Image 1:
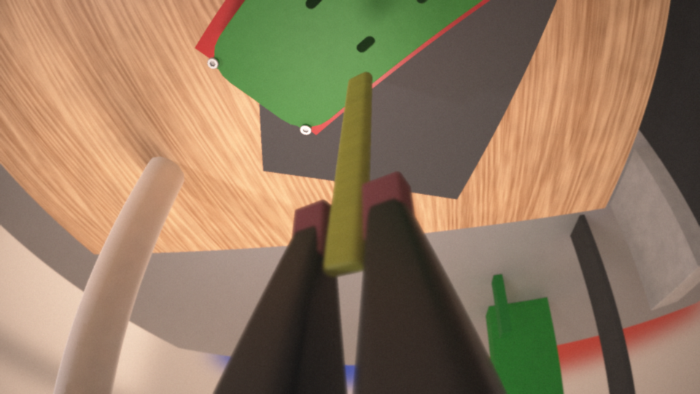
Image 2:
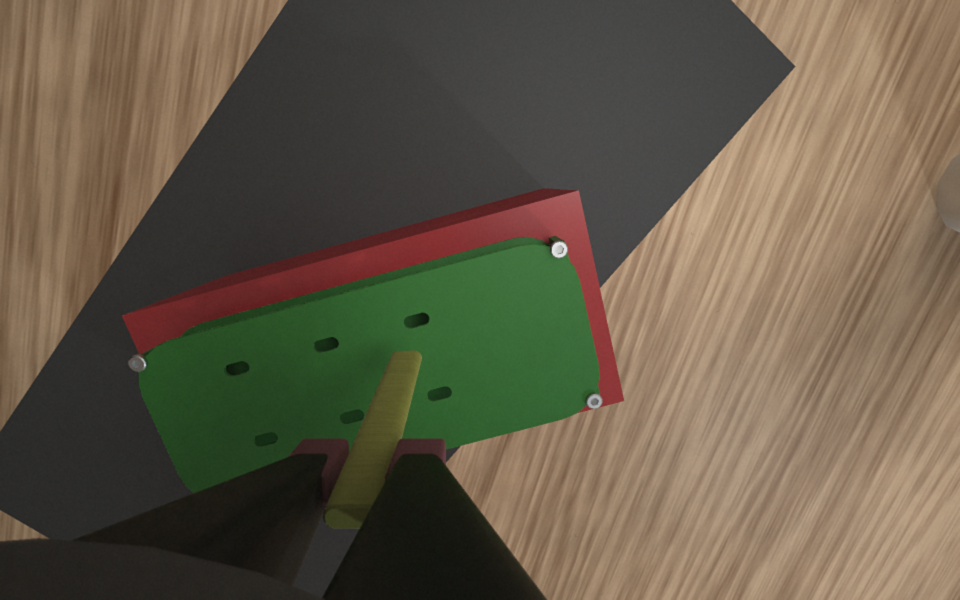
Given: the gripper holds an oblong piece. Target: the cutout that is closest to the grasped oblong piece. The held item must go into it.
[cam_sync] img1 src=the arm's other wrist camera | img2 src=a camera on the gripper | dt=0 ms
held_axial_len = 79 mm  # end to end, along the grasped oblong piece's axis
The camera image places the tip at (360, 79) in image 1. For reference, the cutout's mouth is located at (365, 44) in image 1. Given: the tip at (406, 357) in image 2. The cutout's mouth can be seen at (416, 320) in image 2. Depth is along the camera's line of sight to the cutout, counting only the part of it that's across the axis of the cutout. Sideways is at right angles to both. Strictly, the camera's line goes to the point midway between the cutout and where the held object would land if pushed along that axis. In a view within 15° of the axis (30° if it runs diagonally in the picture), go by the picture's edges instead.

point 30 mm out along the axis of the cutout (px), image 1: (363, 72)
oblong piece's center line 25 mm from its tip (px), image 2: (396, 388)
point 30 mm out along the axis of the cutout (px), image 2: (408, 344)
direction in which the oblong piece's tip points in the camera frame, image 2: [-0.03, -0.23, 0.97]
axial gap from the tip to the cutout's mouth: 38.5 mm
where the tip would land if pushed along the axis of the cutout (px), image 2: (417, 324)
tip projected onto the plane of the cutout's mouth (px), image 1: (363, 42)

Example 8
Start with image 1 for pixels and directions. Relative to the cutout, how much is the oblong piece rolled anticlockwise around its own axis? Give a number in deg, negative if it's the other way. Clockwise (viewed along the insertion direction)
-15

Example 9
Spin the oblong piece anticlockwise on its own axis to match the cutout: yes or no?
yes

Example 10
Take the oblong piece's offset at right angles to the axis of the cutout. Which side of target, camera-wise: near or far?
Near.

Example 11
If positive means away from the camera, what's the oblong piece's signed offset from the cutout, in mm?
-1.0 mm

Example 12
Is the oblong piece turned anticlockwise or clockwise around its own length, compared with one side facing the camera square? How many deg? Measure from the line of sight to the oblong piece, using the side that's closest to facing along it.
34° anticlockwise

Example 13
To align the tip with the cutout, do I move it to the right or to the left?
right

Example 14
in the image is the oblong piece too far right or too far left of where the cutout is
too far left

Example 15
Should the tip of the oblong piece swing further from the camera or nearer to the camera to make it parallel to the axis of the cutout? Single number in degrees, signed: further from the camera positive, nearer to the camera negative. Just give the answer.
0

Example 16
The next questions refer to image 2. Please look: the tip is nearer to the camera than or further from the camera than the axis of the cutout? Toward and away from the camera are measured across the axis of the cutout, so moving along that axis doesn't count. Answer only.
further

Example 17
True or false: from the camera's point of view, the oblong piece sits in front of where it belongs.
False

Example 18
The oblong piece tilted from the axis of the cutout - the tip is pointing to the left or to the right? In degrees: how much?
0°
